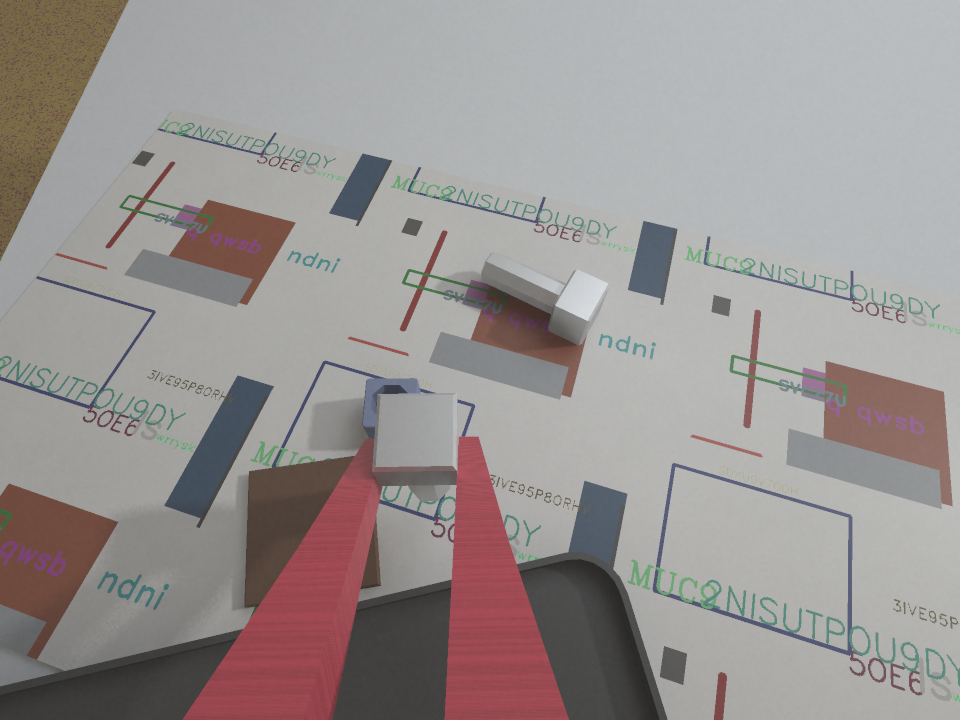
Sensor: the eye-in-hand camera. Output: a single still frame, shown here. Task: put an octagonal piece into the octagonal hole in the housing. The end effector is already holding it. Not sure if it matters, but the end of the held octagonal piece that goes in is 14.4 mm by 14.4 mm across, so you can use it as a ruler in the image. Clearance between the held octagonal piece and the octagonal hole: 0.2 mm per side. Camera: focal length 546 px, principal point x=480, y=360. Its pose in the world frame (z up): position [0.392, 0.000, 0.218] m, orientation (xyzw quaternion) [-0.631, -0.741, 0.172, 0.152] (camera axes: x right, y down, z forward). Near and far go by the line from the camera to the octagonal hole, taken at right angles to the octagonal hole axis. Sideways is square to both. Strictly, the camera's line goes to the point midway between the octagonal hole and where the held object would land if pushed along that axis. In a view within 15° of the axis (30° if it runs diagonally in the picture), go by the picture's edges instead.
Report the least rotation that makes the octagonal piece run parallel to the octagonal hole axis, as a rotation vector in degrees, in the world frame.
[0, 0, 0]

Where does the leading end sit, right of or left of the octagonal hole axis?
right

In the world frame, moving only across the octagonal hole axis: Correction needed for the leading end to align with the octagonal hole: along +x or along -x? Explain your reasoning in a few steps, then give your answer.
Move right ≈ -4.6 mm, along [-0.50, 0.87, 0.00]
Move farther from the camera ≈ 37.1 mm, along [-0.87, -0.50, 0.00]
x: -4.6 × -0.5 + 37.1 × -0.87 = -30.0 mm
=> -x

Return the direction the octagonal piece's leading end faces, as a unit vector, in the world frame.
[0.00, 0.00, -1.00]

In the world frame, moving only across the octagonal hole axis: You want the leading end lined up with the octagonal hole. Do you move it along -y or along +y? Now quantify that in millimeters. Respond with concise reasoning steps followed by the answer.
Move right ≈ -4.6 mm, along [-0.50, 0.87, 0.00]
Move farther from the camera ≈ 37.1 mm, along [-0.87, -0.50, 0.00]
y: -4.6 × 0.87 + 37.1 × -0.5 = -22.6 mm
=> 22.6 mm -y

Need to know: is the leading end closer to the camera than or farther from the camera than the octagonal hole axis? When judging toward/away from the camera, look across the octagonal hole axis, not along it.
closer

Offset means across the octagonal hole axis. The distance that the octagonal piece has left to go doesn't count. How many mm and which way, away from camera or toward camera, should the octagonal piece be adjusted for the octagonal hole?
37.1 mm away from the camera.

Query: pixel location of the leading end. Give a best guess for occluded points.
x=430, y=481

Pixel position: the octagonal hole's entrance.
x=390, y=402

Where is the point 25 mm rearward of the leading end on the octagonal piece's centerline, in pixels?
x=424, y=461

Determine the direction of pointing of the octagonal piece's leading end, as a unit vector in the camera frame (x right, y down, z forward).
[-0.01, 0.45, 0.89]

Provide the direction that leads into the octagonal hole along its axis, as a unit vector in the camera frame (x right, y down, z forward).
[-0.01, 0.45, 0.89]

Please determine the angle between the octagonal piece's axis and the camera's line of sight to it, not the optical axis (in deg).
15

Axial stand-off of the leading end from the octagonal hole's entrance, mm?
7.2 mm

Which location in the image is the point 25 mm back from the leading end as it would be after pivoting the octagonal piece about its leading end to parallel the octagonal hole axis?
x=424, y=461

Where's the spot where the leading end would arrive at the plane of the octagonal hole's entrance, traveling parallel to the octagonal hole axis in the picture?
x=431, y=486

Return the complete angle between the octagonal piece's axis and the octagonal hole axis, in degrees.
0
